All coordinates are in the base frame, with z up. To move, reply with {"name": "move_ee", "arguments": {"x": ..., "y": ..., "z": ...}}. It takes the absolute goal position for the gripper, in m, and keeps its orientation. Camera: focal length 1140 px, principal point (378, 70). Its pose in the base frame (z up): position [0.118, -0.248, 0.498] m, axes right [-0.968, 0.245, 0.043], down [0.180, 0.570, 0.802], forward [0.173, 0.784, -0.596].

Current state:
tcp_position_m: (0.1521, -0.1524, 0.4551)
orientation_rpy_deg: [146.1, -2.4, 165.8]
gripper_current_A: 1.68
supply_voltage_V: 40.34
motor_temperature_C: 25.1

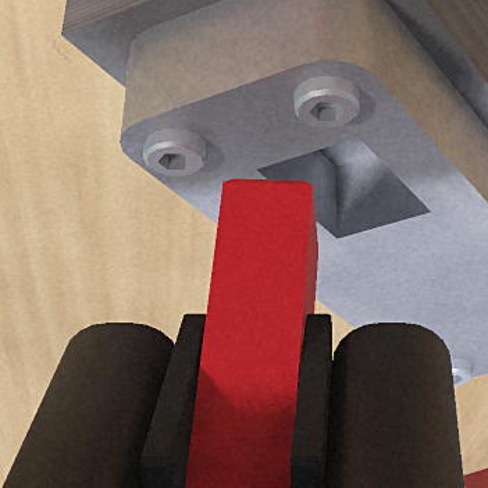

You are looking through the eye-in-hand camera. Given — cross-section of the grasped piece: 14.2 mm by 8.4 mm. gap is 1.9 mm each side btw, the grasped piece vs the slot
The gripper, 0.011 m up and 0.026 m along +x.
{"name": "move_ee", "arguments": {"x": 0.1781, "y": -0.1524, "z": 0.4661}}
